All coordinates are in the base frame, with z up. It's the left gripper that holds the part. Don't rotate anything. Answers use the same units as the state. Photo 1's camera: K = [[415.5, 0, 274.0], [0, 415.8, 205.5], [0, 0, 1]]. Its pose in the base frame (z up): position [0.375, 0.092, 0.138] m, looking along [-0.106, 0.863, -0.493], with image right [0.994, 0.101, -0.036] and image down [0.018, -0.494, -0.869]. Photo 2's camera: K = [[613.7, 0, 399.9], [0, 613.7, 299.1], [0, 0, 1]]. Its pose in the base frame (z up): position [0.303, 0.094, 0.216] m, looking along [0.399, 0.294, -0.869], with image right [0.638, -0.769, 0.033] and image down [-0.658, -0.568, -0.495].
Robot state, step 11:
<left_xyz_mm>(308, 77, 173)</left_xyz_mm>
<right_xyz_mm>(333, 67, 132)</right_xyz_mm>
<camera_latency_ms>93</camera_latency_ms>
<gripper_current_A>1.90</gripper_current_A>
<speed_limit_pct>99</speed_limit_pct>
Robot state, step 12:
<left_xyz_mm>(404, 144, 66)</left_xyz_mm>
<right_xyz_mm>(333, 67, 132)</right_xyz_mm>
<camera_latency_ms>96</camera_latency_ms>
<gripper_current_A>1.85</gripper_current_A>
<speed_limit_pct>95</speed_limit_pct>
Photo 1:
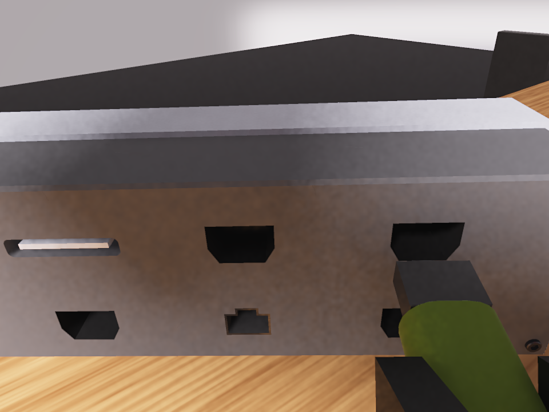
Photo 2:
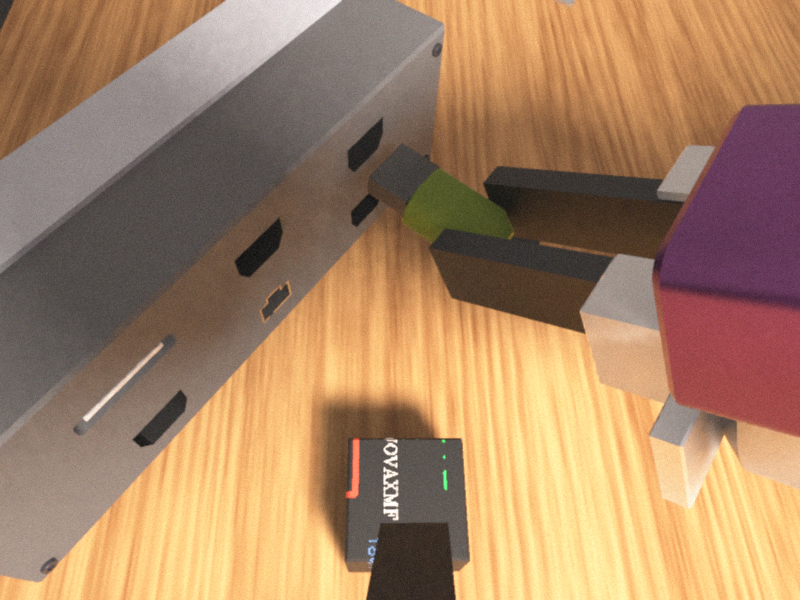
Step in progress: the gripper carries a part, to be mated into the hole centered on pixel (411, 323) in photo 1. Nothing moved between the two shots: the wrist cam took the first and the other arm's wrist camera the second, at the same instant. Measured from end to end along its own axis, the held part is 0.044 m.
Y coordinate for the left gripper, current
144

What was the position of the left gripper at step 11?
(308, 77, 173)

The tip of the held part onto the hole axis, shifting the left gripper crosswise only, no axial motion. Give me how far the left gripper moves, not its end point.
(1, 0, -23)

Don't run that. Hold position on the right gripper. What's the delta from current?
(0, 0, 0)
